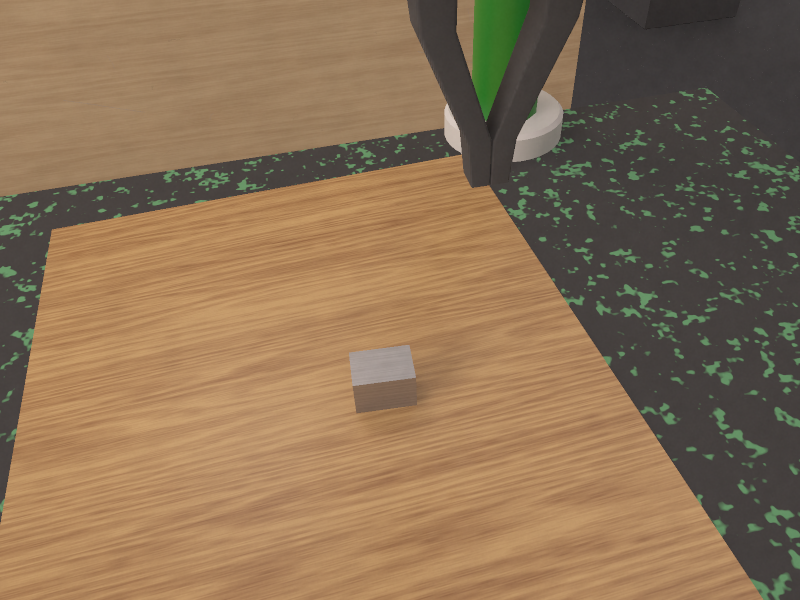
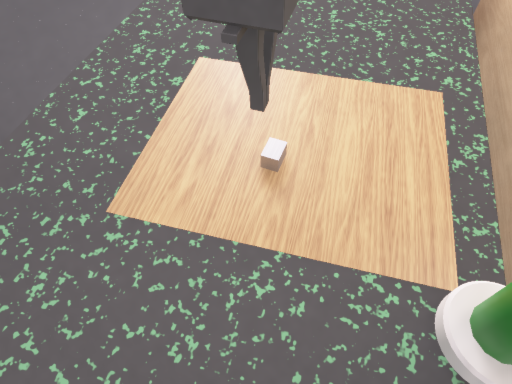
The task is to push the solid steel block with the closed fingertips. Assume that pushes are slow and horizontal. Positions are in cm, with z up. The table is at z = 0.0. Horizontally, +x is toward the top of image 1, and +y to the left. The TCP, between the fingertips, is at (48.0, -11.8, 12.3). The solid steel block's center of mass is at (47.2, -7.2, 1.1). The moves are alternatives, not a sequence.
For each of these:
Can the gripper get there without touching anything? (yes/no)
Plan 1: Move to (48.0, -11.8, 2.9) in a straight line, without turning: yes
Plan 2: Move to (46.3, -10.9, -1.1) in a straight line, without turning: no
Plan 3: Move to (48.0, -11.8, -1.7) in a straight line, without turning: no
